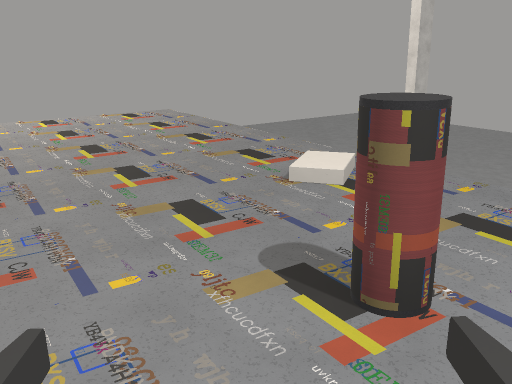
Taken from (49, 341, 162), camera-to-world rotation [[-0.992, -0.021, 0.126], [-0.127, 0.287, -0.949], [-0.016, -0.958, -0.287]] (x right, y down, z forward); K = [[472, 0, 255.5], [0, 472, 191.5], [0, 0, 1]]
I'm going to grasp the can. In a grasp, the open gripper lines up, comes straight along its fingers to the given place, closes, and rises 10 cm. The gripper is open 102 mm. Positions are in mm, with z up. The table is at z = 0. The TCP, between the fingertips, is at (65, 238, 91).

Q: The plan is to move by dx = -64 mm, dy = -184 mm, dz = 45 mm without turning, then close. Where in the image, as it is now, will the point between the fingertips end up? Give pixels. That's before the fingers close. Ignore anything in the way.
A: (400, 94)

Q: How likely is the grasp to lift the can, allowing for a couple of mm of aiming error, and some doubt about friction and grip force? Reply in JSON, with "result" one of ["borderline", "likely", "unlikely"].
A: {"result": "borderline"}
